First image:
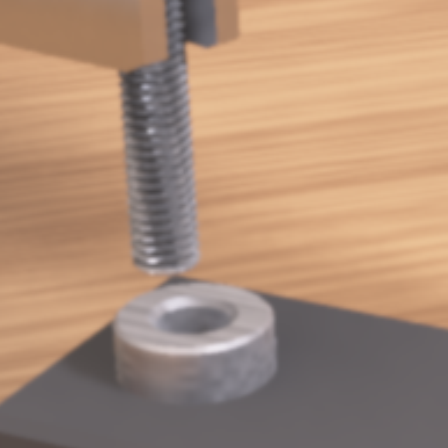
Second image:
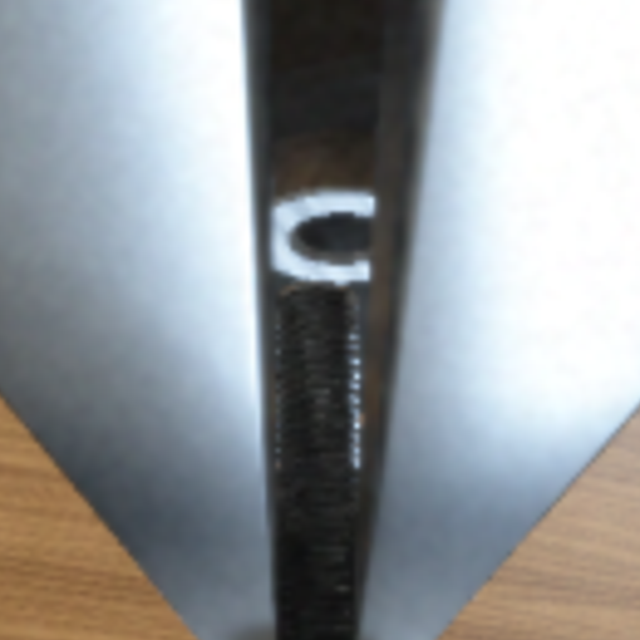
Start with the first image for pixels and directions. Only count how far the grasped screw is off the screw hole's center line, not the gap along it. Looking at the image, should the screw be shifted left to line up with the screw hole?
No
